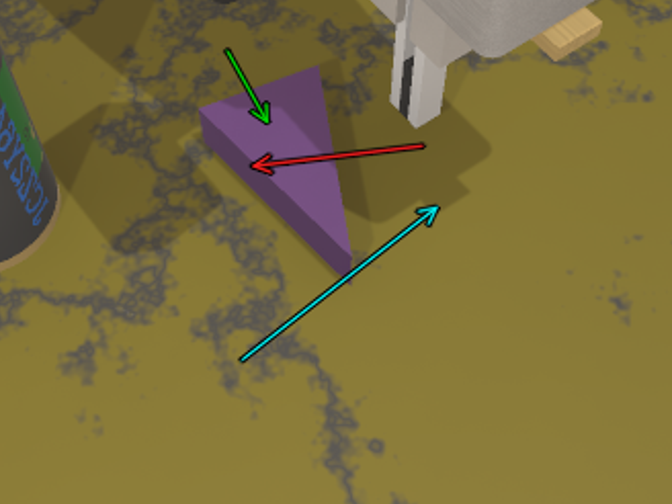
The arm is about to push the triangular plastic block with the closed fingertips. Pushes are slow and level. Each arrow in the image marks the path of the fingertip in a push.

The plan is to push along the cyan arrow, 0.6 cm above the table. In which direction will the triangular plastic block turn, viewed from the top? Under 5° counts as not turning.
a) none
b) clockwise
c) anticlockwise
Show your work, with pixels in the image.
The push goes from (242, 359) to (436, 207).
In the image, it goes mostly right.
The center of mass is at (288, 156). Projected to the push's height, it's at (289, 162).
The push's line passes below the center of mass.
Pushing right, below the center of mass, turns it counterclockwise.
Answer: c
